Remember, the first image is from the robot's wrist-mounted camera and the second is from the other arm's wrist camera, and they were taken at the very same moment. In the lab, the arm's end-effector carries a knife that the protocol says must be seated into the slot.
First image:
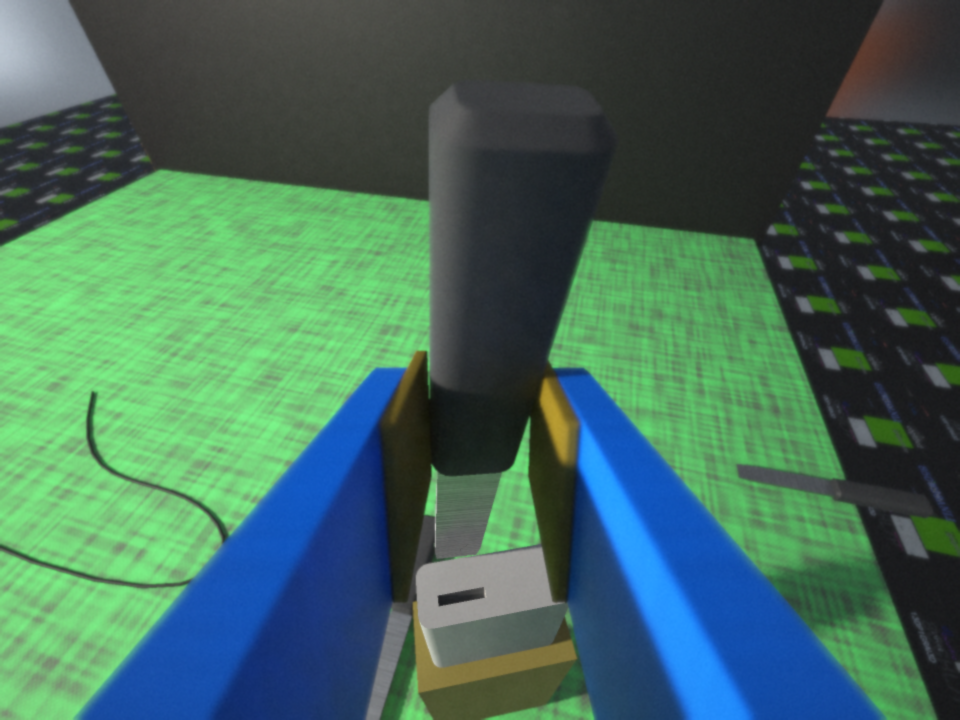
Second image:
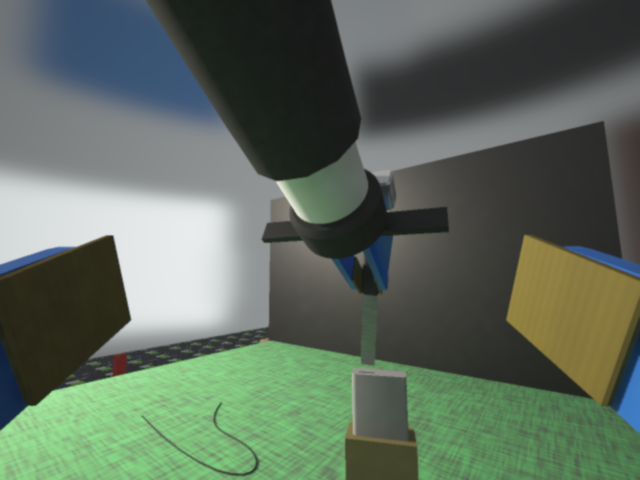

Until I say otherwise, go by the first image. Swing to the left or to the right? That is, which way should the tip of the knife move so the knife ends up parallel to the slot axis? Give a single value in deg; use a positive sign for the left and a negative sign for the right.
-4
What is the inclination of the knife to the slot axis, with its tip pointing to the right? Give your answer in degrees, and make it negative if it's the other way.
-4
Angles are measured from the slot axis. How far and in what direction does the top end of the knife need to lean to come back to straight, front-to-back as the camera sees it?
6° away from the camera
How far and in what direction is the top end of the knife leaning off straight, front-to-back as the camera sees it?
6° toward the camera
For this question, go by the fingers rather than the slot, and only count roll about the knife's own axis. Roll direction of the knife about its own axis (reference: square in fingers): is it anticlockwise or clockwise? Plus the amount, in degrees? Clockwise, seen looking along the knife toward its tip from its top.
7° anticlockwise
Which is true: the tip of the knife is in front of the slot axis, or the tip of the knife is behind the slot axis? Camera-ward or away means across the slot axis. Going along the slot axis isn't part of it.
behind
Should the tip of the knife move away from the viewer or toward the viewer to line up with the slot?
toward
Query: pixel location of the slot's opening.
(461, 596)
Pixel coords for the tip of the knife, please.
(456, 555)
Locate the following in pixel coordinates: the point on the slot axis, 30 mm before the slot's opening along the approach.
(458, 556)
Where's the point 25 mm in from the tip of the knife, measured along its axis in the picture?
(460, 526)
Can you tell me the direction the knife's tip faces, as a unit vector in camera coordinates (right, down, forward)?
[-0.09, 0.64, 0.76]
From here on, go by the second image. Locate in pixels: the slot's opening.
(367, 372)
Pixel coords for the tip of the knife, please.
(367, 364)
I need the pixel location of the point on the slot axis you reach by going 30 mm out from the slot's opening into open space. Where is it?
(366, 337)
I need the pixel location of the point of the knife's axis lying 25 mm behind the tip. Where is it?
(368, 338)
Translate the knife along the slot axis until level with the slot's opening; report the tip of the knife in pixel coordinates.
(367, 368)
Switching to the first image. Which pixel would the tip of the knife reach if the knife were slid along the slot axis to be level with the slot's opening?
(456, 559)
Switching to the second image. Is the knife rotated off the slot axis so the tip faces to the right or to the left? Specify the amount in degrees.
4° left
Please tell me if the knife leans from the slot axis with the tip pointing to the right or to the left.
left
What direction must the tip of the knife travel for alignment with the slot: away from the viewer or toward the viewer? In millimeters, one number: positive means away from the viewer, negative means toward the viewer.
-11
